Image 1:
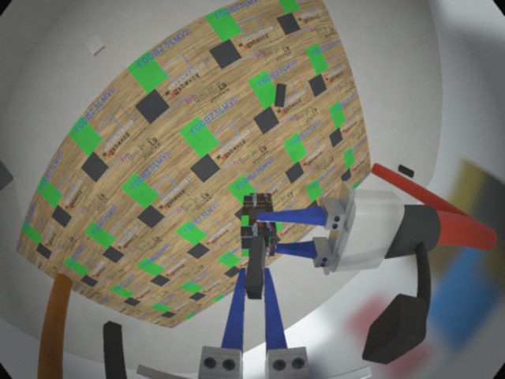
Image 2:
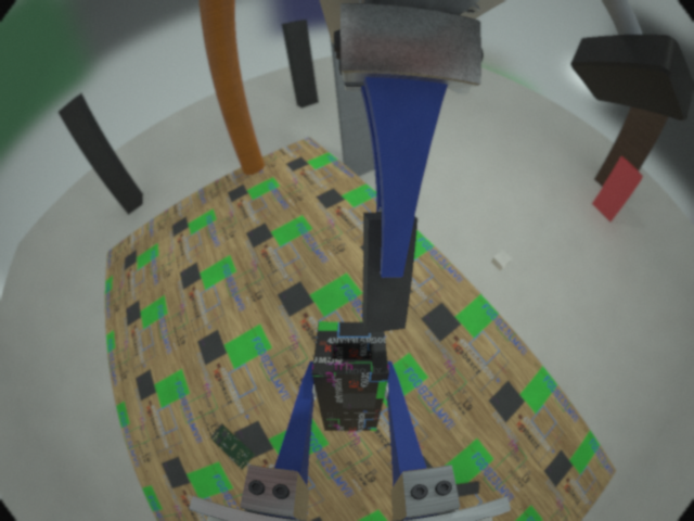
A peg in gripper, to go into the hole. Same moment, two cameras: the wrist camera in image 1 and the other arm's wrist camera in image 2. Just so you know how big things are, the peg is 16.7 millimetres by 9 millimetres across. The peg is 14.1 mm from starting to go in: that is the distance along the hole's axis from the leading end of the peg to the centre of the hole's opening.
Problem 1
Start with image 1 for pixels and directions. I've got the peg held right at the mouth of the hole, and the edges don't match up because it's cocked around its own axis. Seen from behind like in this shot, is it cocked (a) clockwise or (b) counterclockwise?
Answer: b
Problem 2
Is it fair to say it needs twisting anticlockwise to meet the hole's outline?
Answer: No
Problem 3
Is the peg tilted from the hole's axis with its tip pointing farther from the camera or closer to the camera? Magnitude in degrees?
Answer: 0 degrees
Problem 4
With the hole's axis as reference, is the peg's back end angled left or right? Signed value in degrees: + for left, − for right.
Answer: 6
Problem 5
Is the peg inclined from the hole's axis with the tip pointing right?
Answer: yes
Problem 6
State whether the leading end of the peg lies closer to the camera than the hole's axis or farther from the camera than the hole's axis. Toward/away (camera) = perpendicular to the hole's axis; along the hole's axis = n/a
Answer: closer
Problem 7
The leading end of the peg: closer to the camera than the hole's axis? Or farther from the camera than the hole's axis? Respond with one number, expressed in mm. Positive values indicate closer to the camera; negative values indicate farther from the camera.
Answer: 13.2
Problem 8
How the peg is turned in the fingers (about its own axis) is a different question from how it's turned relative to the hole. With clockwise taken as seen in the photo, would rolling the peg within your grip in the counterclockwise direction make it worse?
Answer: Yes
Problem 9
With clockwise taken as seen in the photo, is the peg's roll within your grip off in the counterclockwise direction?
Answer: Yes
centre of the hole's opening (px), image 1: (261, 244)
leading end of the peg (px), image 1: (259, 243)
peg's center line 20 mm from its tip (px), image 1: (257, 262)
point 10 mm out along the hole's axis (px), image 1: (261, 251)
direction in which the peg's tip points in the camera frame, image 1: [0.11, -0.45, 0.89]
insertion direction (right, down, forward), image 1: [0.01, -0.44, 0.90]
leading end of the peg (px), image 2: (383, 324)
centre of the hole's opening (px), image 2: (352, 349)
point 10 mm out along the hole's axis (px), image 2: (352, 335)
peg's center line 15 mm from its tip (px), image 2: (385, 295)
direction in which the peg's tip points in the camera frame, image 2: [0.02, 0.90, 0.45]
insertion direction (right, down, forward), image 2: [0.01, 0.85, 0.53]
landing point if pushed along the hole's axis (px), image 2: (380, 345)
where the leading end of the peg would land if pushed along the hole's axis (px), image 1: (259, 233)
